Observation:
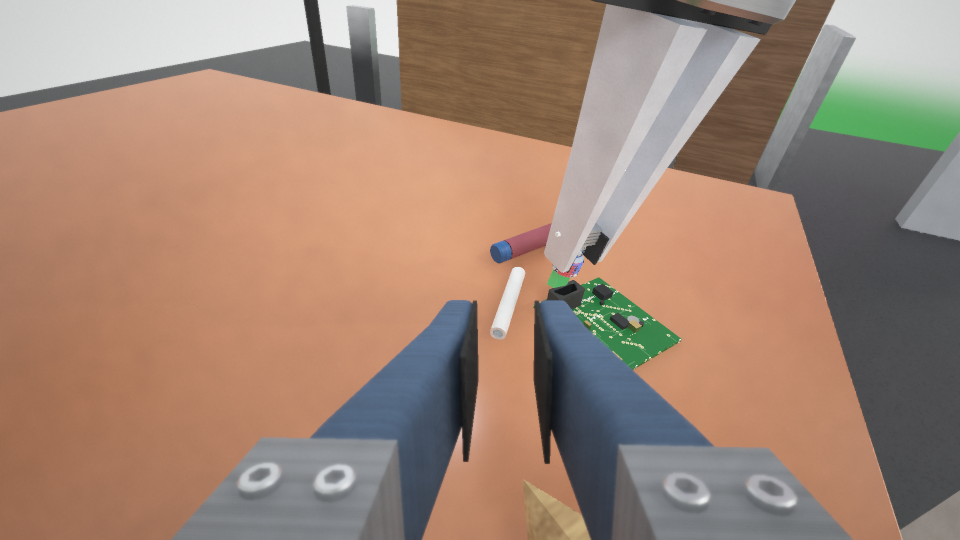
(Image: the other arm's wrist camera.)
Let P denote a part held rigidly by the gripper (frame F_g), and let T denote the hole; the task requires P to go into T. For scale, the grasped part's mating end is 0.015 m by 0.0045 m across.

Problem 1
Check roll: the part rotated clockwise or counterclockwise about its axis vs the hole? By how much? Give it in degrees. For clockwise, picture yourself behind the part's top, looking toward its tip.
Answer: 5° clockwise

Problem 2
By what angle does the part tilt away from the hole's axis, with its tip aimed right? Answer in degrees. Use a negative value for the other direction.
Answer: -10

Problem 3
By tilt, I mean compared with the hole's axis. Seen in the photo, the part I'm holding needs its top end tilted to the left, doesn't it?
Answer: Yes

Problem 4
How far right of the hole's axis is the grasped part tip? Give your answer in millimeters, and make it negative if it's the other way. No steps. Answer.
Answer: -6.1

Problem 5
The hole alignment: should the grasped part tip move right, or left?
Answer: Right

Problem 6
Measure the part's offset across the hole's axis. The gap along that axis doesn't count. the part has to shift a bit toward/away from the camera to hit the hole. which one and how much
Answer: away, 8.1 mm

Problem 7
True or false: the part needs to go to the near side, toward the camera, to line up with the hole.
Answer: False
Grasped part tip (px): [557, 284]
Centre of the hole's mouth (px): [567, 289]
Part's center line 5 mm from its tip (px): [560, 278]
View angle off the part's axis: 53°
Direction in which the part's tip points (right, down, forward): [-0.23, 0.74, 0.63]
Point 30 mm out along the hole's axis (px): [576, 250]
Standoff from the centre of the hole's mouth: 8.5 mm
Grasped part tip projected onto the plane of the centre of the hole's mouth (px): [555, 295]
